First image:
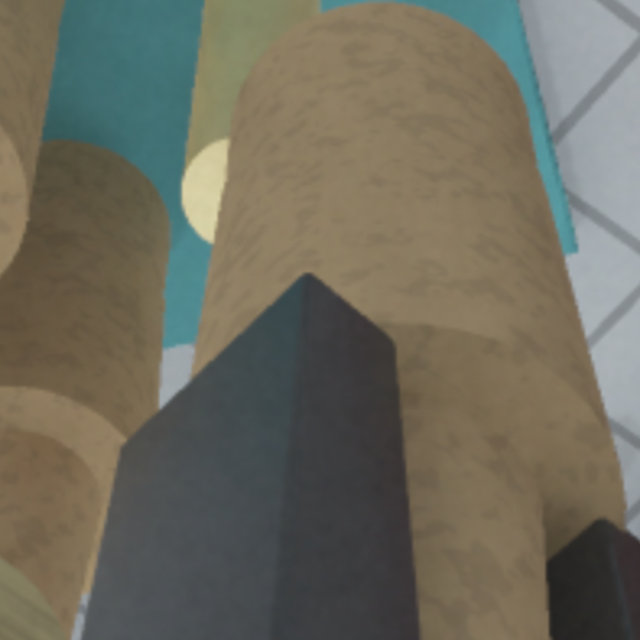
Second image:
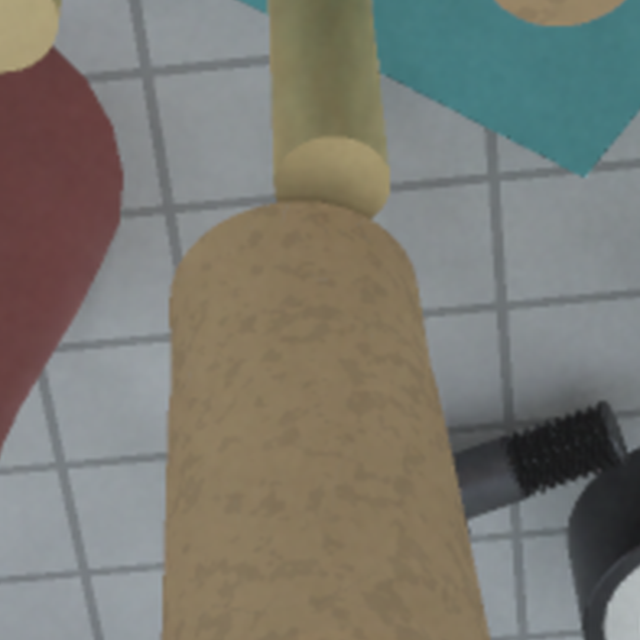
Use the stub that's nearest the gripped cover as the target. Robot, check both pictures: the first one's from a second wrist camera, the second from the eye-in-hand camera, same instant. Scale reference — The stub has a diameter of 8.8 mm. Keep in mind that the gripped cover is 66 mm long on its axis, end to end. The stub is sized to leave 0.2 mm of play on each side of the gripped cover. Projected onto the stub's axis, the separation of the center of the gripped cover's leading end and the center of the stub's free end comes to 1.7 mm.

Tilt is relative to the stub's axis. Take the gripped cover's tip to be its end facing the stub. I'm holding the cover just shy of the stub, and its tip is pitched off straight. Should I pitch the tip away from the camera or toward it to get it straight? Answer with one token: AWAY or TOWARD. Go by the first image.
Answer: TOWARD
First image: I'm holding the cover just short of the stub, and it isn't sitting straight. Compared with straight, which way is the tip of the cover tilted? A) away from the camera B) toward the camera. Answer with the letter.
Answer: A
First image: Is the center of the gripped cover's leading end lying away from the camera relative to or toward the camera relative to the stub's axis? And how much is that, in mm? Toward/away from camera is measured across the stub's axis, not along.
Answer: toward, 5.0 mm
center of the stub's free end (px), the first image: (249, 196)
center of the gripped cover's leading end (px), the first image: (380, 143)
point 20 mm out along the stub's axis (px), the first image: (237, 362)
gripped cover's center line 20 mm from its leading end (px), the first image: (387, 290)
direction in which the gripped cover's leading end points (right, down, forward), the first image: [-0.06, -0.52, 0.85]
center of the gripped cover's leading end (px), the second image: (293, 297)
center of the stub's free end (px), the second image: (332, 185)
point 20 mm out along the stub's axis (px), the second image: (343, 351)
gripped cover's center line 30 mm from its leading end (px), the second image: (319, 587)
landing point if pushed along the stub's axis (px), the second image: (293, 284)
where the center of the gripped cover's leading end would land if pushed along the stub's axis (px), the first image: (380, 131)
